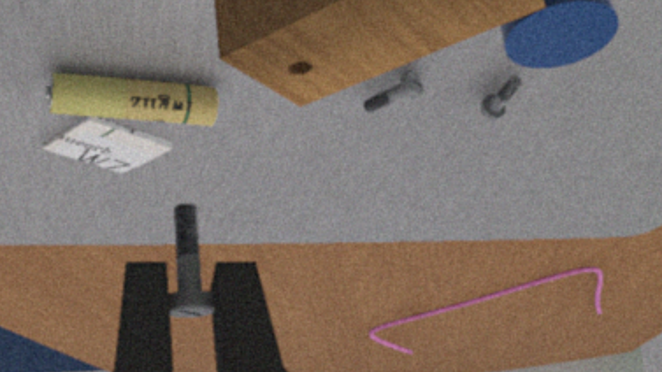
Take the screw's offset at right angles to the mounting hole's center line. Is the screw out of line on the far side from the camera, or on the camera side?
On the far side from the camera, 5 mm.
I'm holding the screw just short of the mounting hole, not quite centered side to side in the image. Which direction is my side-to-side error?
Leftward.
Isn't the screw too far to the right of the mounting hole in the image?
No
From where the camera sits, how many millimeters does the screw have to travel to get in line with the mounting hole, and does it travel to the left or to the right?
21 mm, to the right
